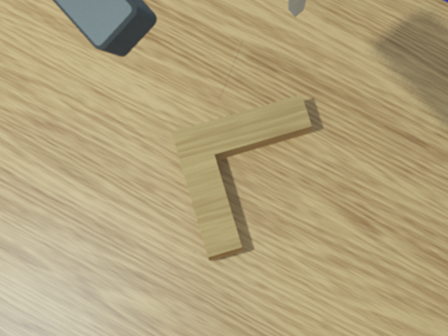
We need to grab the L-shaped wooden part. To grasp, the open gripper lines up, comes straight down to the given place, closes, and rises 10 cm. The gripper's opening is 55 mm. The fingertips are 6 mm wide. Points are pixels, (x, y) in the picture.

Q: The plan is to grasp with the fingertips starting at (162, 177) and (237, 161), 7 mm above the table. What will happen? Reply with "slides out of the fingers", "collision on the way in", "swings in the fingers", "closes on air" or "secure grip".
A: secure grip
